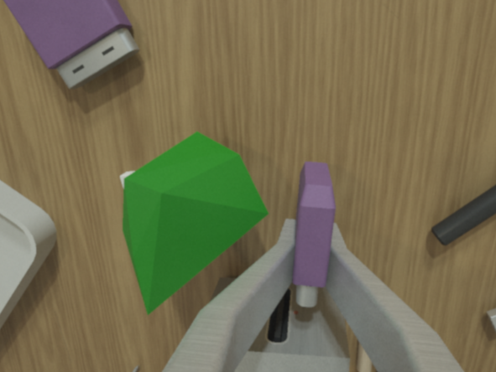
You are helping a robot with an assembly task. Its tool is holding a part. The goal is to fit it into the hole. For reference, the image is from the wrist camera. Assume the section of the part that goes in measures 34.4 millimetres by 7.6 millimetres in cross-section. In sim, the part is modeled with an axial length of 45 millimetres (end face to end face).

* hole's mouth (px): [280, 311]
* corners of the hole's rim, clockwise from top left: [274, 286], [291, 287], [286, 343], [266, 342]
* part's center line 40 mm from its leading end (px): [315, 186]
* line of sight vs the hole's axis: 51.1 deg
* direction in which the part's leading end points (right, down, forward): [-0.06, 0.94, 0.32]
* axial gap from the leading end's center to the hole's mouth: 17 mm
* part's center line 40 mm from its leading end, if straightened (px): [309, 186]
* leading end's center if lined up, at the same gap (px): [280, 277]
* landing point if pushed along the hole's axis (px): [304, 313]

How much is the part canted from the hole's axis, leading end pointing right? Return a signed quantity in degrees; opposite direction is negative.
-3.5

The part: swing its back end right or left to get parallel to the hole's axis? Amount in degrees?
left, 3.5 deg

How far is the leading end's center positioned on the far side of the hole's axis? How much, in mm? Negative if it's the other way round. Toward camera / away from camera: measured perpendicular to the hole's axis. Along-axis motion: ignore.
-1
